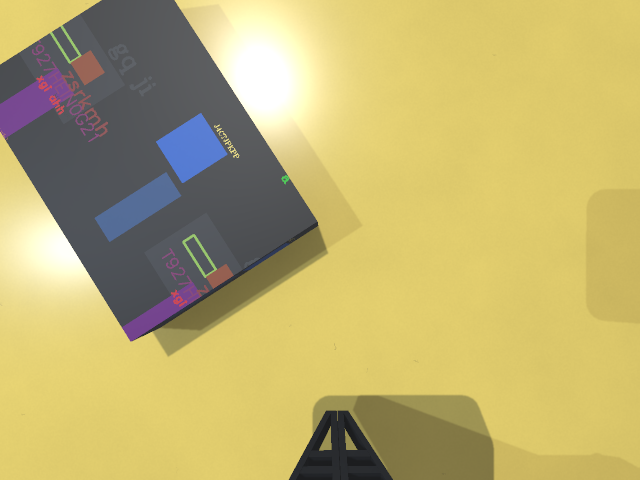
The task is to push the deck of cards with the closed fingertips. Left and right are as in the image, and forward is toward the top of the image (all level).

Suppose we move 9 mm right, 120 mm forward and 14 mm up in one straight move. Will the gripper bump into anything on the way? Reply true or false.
false

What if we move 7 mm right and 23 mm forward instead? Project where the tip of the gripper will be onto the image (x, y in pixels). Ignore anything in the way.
(358, 347)
